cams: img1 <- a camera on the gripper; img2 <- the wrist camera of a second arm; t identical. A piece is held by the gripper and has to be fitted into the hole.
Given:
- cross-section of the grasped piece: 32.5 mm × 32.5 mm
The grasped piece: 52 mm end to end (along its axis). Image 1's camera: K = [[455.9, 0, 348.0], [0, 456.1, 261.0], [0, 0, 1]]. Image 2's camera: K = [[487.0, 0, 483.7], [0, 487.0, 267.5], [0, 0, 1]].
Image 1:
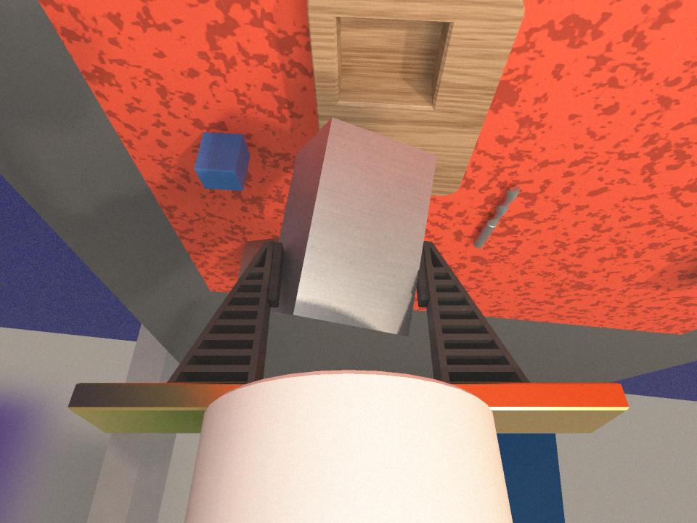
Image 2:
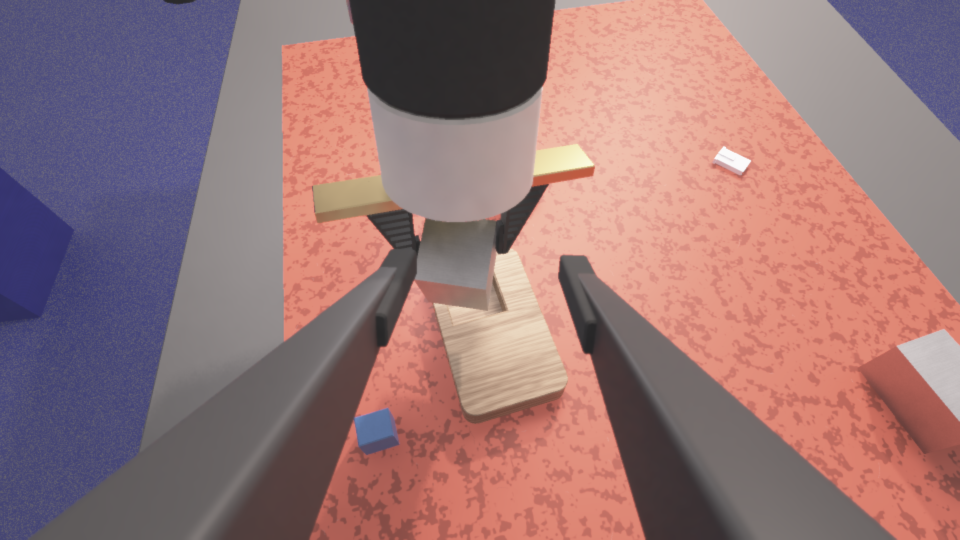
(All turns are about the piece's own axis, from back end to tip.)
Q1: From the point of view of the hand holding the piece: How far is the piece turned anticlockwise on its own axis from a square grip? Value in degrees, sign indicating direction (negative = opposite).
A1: -23

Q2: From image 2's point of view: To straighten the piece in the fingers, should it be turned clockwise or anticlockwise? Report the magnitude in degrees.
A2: 23° anticlockwise

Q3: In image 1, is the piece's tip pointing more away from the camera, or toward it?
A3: away

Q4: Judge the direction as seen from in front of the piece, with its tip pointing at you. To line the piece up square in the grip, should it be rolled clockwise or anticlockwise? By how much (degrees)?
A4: 23° clockwise

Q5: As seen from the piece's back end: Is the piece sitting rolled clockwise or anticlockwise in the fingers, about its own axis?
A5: clockwise
